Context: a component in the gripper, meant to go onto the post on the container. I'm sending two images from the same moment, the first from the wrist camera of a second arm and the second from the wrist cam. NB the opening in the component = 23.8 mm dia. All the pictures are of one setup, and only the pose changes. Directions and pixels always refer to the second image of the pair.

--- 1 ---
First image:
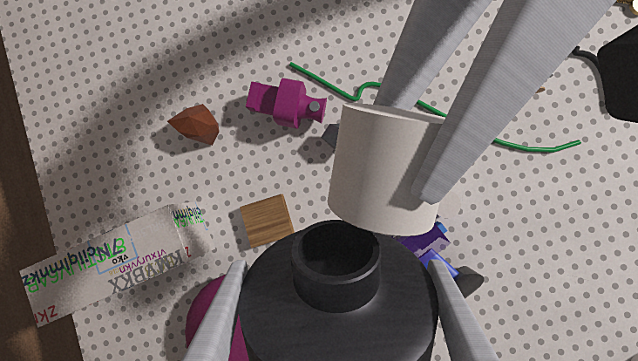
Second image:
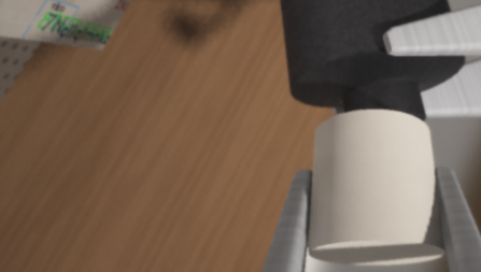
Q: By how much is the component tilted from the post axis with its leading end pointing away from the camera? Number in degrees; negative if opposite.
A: 14
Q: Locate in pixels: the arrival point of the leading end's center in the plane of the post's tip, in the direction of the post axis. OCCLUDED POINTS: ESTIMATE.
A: (368, 119)
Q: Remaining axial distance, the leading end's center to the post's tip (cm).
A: 0.39 cm

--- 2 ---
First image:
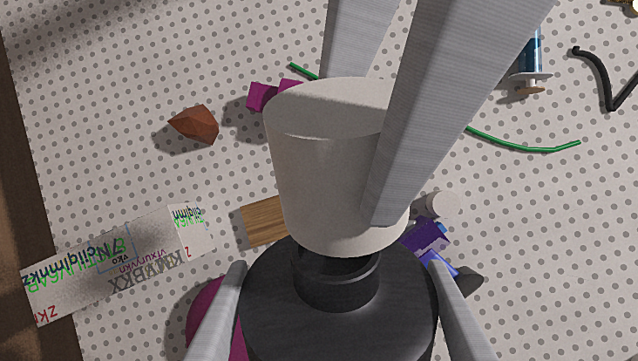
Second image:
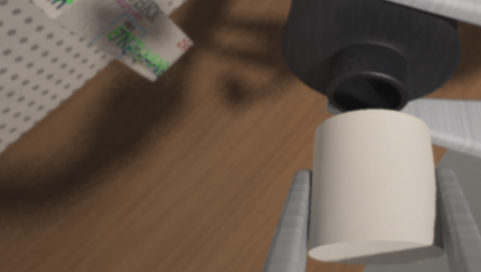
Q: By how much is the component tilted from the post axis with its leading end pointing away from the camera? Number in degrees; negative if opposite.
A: -4
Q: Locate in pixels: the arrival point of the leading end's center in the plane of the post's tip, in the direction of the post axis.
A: (373, 93)
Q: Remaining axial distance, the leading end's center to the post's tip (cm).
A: 1.19 cm

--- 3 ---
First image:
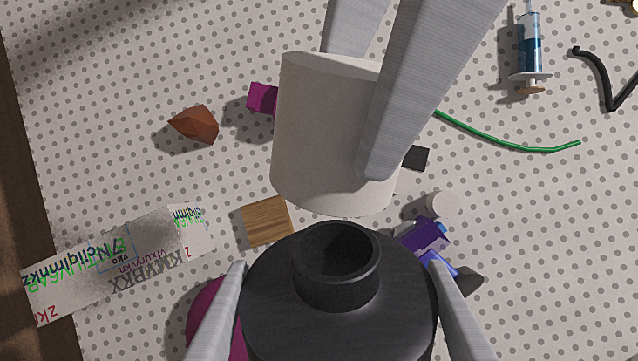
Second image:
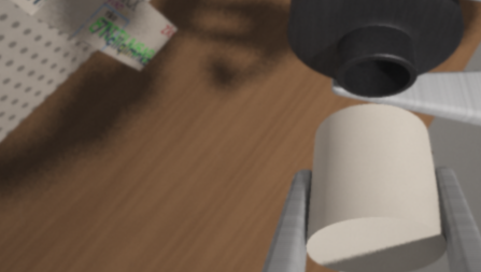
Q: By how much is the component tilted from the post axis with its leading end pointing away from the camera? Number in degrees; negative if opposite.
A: 12
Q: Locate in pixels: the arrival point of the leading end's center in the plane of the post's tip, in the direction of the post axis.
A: (369, 79)
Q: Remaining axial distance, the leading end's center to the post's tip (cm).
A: 1.74 cm
